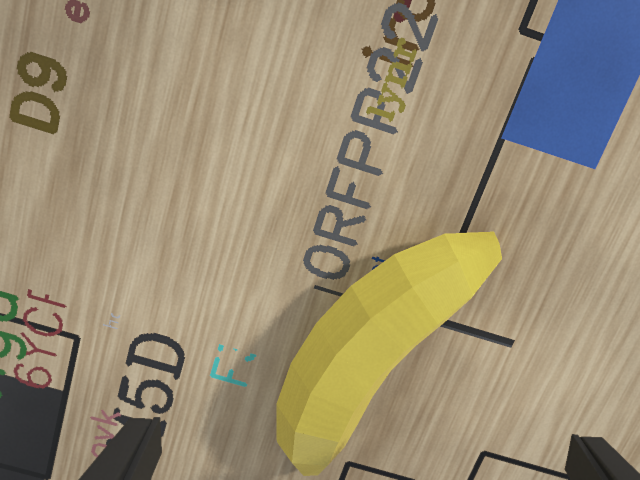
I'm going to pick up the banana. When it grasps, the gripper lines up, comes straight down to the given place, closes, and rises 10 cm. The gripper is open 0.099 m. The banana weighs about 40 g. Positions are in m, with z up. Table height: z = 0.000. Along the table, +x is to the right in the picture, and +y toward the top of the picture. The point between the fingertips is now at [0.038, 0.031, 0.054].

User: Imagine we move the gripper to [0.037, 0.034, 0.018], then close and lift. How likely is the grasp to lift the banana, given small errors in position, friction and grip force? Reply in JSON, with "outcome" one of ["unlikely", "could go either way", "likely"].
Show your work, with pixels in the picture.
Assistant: Open fingertips: [190, 350] and [516, 364]
Their height above the table: 0.018 m
Way in: clear.
The fingers overlap it by 0.007 m from their tips.
They meet a corner or a slope.
That's too steep for friction to hold.
Answer: {"outcome": "unlikely"}
